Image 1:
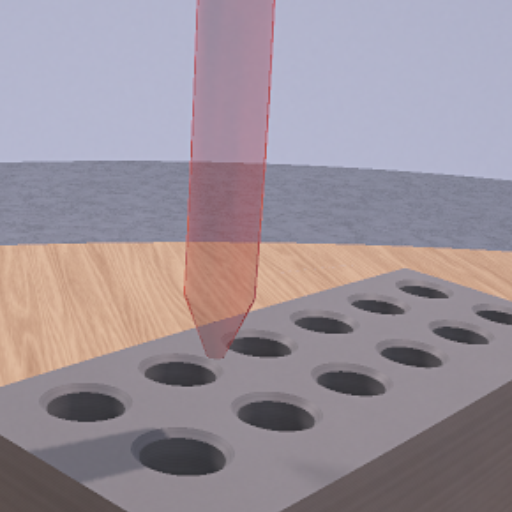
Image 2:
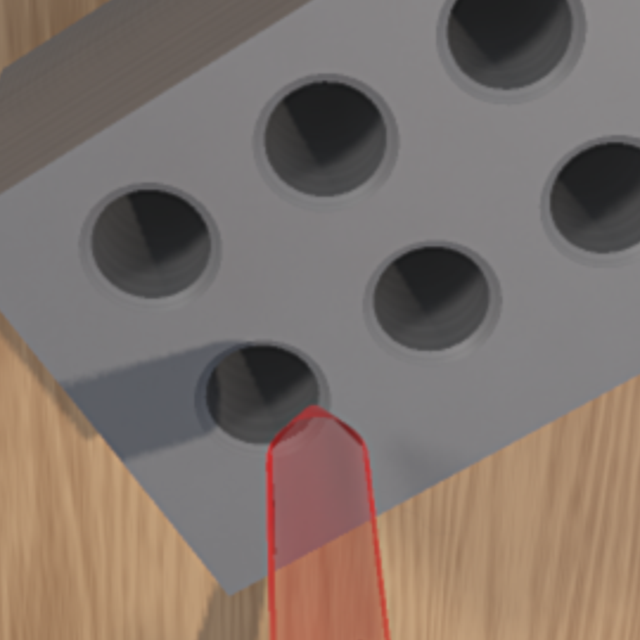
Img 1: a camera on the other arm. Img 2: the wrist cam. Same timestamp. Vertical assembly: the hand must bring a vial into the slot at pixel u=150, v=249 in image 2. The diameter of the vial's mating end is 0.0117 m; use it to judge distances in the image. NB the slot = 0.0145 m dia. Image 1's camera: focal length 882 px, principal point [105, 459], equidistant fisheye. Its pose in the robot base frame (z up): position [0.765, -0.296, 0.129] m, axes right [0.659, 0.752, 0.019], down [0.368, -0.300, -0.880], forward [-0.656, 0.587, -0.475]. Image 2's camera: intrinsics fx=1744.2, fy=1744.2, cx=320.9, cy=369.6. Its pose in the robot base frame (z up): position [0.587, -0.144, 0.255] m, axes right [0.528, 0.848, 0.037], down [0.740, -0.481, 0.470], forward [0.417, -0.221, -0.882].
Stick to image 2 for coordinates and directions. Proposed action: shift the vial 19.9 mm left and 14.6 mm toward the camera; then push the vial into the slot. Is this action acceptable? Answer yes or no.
Yes. It's already straight, so go ahead.
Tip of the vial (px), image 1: [215, 356]
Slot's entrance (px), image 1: [85, 401]
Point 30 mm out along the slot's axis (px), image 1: [87, 242]
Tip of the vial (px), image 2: [314, 416]
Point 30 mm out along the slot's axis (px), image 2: [136, 365]
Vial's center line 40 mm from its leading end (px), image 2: [328, 617]
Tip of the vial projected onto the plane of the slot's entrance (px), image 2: [310, 359]
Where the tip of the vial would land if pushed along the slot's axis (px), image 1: [209, 432]
